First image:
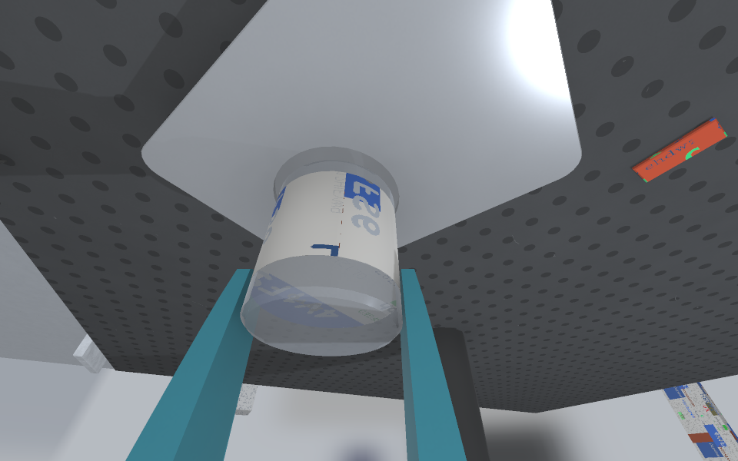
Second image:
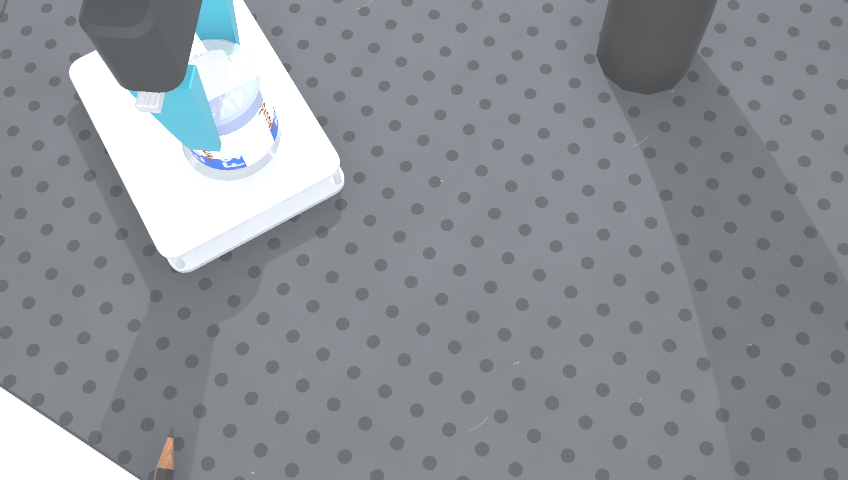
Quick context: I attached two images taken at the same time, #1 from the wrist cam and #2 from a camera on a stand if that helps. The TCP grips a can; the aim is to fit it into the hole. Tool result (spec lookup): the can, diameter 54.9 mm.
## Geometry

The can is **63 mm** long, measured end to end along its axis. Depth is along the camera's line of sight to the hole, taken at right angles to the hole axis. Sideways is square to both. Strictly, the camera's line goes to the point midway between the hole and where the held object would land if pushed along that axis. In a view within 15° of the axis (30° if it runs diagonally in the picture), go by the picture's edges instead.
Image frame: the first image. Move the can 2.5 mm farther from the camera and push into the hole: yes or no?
No. That move goes the wrong way. Move the can 2.5 mm closer to the camera. Then guide it straight in.
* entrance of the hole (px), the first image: (337, 201)
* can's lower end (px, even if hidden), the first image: (337, 205)
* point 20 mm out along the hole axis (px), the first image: (333, 232)
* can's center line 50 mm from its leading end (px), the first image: (327, 297)
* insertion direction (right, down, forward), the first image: [0.00, -0.75, 0.66]
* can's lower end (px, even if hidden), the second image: (235, 135)
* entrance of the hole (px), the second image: (231, 135)
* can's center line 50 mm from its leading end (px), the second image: (214, 93)
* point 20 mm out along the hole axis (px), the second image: (223, 119)
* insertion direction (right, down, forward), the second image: [0.03, 0.36, 0.93]
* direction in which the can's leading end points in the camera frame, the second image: [0.03, 0.36, 0.93]
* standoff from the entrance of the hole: 0.2 mm
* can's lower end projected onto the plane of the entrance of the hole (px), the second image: (235, 135)
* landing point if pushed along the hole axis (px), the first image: (337, 204)
